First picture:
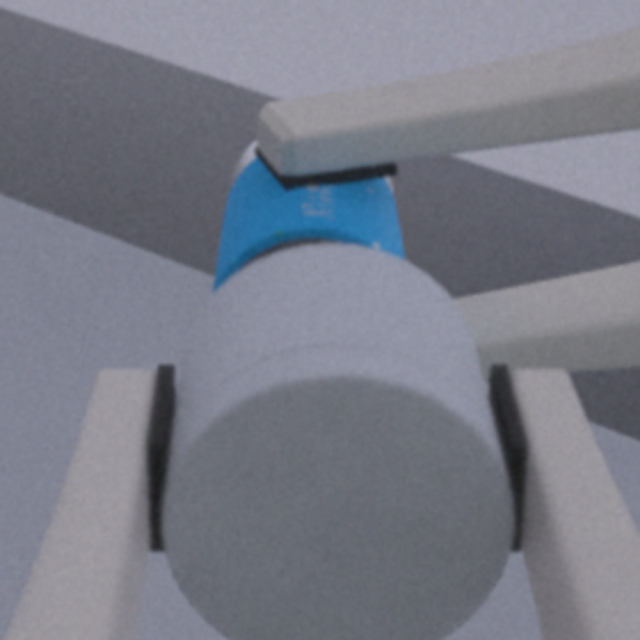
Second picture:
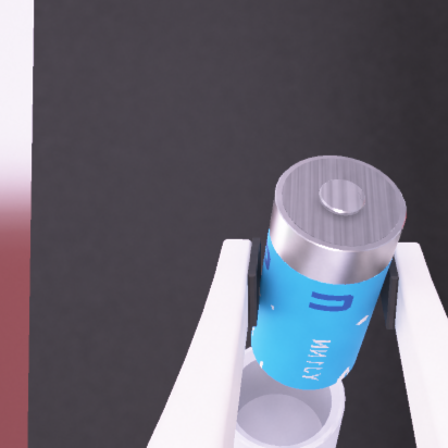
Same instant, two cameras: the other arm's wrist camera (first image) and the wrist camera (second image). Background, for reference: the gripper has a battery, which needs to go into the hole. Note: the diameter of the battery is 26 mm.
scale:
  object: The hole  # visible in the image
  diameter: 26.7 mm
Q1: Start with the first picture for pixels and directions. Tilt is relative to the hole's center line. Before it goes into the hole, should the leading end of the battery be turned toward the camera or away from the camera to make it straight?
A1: away
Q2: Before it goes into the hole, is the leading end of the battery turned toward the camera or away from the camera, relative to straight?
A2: toward
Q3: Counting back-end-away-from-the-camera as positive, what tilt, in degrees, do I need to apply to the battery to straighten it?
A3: -4 degrees
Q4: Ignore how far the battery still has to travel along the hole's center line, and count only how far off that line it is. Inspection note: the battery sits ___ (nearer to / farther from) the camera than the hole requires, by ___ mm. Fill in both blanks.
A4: Farther from, 4 mm
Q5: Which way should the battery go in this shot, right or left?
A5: It should go right.
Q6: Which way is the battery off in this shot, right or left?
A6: It's off to the left.
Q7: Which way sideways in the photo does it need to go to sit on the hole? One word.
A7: right
